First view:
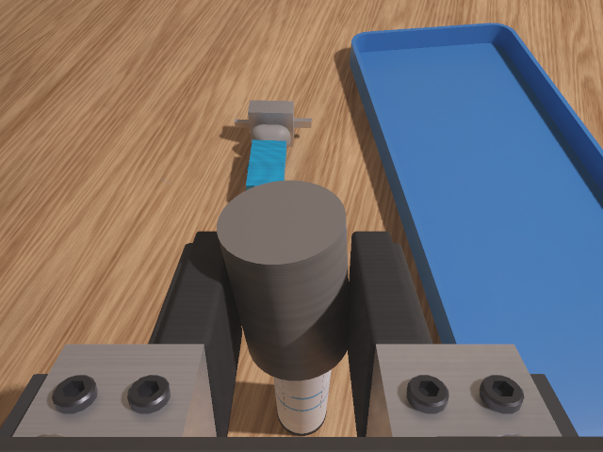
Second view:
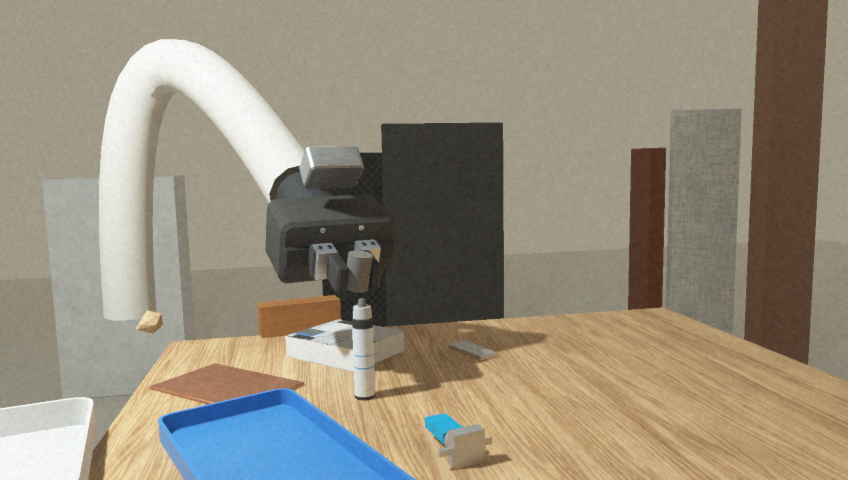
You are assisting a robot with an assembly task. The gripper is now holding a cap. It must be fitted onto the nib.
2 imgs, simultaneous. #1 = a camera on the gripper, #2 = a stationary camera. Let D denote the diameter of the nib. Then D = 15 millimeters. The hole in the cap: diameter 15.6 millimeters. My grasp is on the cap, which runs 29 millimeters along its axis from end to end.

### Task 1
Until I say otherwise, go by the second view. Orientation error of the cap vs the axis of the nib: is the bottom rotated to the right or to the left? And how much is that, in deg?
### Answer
Left, 9°

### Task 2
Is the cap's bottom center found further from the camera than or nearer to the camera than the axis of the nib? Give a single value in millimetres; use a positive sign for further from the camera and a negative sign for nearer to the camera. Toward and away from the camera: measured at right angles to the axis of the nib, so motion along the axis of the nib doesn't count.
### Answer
13.0

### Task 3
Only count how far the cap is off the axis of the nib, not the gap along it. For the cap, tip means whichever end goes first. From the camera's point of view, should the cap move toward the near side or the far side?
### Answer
Toward the near side.

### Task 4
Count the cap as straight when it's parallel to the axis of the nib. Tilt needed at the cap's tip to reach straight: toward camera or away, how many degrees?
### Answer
Toward, 9°
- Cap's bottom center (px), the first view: [298, 335]
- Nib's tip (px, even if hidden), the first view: [302, 289]
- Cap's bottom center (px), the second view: [356, 288]
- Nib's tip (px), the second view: [361, 299]
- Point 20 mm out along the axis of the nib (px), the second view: [360, 274]
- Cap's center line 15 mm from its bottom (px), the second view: [358, 270]
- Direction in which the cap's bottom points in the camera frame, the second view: [-0.14, 0.96, 0.25]
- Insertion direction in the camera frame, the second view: [0.02, 0.99, 0.13]
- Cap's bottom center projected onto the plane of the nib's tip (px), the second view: [356, 295]
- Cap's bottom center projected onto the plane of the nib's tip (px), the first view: [298, 349]
